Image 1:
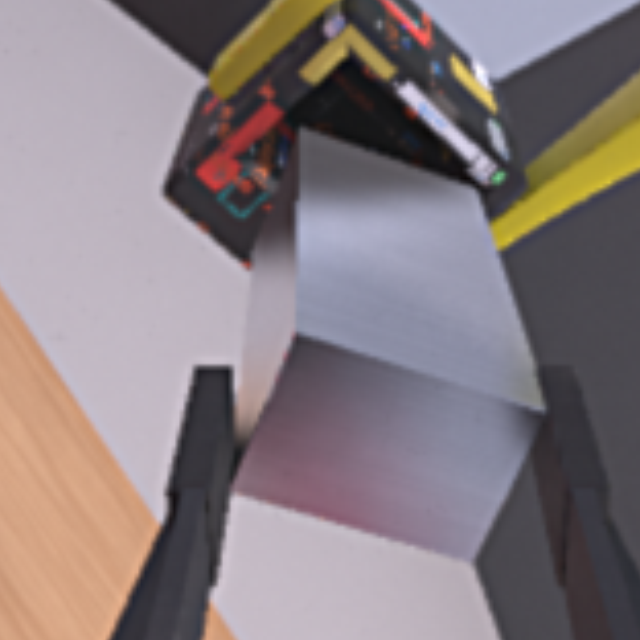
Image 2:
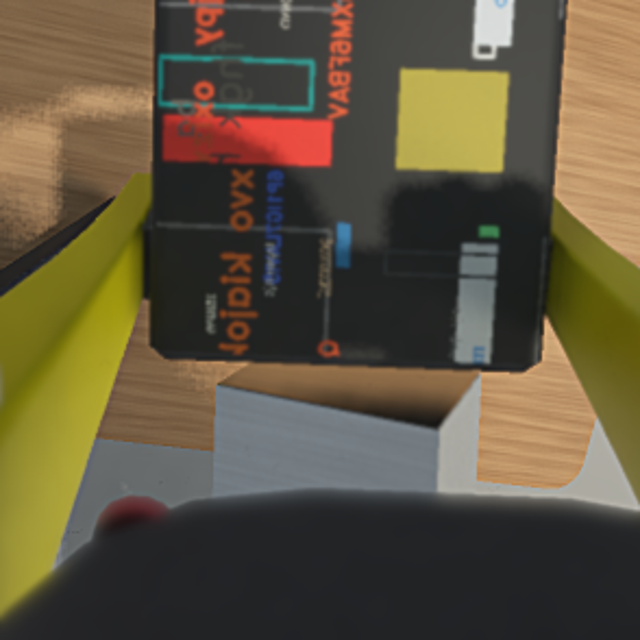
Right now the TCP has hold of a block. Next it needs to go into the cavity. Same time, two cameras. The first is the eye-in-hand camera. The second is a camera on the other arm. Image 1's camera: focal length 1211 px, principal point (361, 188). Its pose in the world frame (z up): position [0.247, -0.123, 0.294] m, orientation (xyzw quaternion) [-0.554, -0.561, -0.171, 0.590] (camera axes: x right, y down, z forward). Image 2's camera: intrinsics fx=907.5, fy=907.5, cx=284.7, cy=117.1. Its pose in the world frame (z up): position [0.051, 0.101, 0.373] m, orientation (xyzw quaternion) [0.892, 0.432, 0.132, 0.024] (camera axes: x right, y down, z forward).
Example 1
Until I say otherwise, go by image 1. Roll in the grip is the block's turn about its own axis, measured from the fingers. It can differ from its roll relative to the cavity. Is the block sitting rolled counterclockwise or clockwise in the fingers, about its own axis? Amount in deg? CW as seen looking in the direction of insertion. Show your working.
Across its tip, its midline runs from (276, 188) to (449, 247)
Square in the fingers, that would run from (271, 220) to (456, 217)
So it's rolled about 21° clockwise
Answer: Clockwise, 21°
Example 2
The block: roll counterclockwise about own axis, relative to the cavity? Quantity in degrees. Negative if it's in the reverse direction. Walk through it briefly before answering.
Across its tip, its midline runs from (276, 188) to (449, 247)
Matched to the cavity, that would run from (297, 157) to (427, 276)
So it's rolled about 24° counterclockwise
Answer: 24
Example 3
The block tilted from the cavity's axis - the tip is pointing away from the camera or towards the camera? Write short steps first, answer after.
Tip at (364, 218)
50 mm back along its center line: (375, 335)
If it were straight, that would be at (363, 346)
The difference has a component of 10.4 px towards the camera
At about 5.04 px/mm, that's 10.4 / 5.04 = 2.1 mm
Its rear end leans asin(2.1 / 50) = 2° that way, so its tip points away from the camera
Answer: Away
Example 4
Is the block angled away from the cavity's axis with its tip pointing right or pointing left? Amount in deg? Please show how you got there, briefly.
Tip at (364, 218)
50 mm back along its center line: (375, 335)
If it were straight, that would be at (363, 346)
The difference has a component of 12.4 px right
At about 5.87 px/mm, that's 12.4 / 5.87 = 2.1 mm
Its rear end leans asin(2.1 / 50) = 2° that way, so its tip points left
Answer: Left, 2°
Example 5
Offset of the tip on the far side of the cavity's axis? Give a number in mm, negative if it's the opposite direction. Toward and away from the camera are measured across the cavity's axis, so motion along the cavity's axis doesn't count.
5.3
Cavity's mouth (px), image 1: (363, 171)
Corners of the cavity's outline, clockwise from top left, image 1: (242, 155), (347, 55), (484, 187), (379, 278)
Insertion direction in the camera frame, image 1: [0.01, -0.41, 0.91]
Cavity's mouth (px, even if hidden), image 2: (334, 316)
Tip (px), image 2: (352, 378)
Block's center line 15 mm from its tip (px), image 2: (349, 461)
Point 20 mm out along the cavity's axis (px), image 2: (329, 428)
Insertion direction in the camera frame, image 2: [0.03, -0.99, -0.12]
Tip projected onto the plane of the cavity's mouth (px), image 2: (356, 309)
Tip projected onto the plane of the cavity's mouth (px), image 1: (364, 194)
